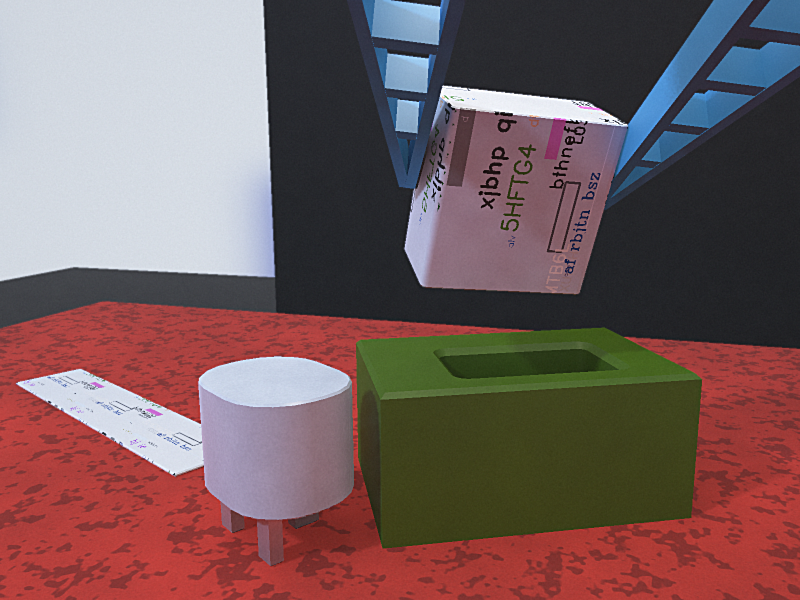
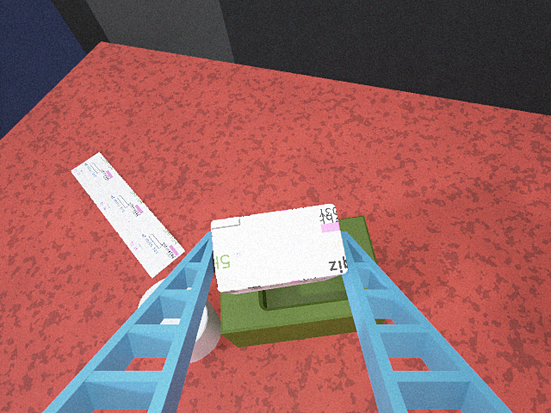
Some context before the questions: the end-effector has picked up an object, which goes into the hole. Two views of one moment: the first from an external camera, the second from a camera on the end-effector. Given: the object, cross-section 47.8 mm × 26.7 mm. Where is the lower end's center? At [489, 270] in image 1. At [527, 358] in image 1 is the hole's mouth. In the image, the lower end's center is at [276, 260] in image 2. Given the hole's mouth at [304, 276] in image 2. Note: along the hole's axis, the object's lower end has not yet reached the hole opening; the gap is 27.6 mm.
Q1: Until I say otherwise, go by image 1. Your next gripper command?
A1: Swing the object's top 11° left and 15° away from the camera, pivoting on its lower end. Shift the object 11.9 mm right and 3.7 mm away from the camera. Then guide it straight in.
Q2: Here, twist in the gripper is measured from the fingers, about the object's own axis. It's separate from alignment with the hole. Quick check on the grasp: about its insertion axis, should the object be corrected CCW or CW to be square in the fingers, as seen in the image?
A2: CW
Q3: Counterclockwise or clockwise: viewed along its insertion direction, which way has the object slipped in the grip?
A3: It has slipped counterclockwise in the grip.
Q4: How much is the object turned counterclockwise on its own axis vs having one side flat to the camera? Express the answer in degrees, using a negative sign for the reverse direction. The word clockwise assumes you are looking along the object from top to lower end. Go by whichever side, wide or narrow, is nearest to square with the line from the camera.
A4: +22
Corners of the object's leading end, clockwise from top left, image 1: [403, 247], [547, 256], [581, 295], [421, 287]
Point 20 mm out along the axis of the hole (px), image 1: [529, 294]
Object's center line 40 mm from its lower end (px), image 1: [519, 138]
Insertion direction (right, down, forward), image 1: [0.01, 0.98, 0.19]
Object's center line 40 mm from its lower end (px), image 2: [278, 249]
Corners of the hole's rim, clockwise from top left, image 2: [259, 259], [342, 247], [353, 295], [262, 308]
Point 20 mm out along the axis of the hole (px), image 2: [302, 263]
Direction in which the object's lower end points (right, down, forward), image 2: [-0.02, 0.26, 0.97]
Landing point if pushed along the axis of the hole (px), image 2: [282, 279]
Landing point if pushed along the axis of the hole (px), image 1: [488, 360]
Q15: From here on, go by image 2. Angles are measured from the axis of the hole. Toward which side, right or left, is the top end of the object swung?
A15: right
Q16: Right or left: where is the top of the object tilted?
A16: right
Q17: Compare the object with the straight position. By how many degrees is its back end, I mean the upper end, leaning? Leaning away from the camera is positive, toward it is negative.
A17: -18°
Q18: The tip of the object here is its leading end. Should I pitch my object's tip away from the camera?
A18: No.
